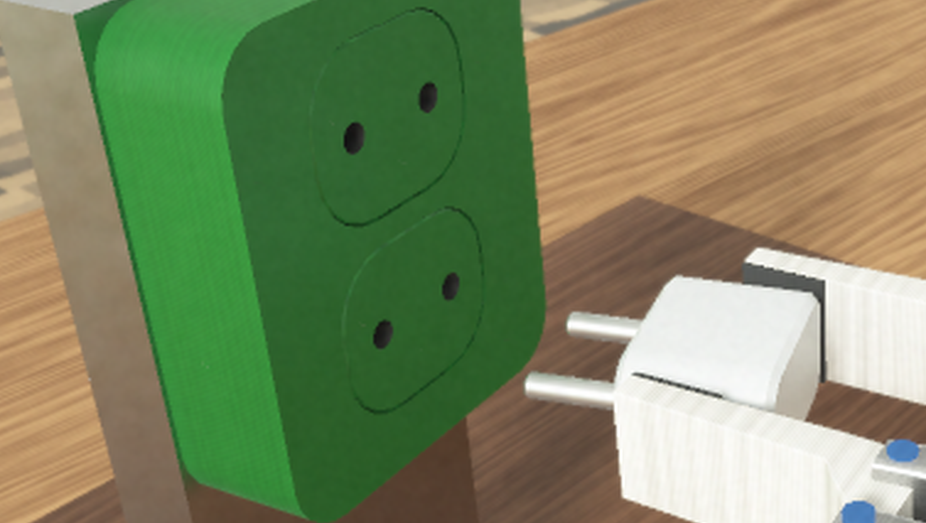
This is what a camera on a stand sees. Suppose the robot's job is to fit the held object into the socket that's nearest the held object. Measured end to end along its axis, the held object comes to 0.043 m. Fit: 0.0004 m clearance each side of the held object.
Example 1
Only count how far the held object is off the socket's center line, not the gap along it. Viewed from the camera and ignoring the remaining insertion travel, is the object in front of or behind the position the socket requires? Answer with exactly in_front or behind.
behind
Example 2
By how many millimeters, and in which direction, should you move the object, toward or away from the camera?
1.1 mm toward the camera
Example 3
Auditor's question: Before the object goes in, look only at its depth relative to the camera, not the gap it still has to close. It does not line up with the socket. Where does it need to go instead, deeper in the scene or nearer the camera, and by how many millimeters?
Nearer the camera, 1.1 mm
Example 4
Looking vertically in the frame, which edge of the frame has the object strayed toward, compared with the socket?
The bottom edge
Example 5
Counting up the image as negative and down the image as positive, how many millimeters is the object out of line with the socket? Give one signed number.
+1.4 mm
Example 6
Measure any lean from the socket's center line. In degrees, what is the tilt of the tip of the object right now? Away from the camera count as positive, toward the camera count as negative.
-10°
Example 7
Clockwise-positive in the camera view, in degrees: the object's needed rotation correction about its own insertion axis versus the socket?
3°
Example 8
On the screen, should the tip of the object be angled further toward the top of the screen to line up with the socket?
Yes
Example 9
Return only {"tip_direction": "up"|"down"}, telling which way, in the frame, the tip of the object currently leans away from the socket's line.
{"tip_direction": "down"}
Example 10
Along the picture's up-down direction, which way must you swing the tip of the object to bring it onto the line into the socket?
Upward
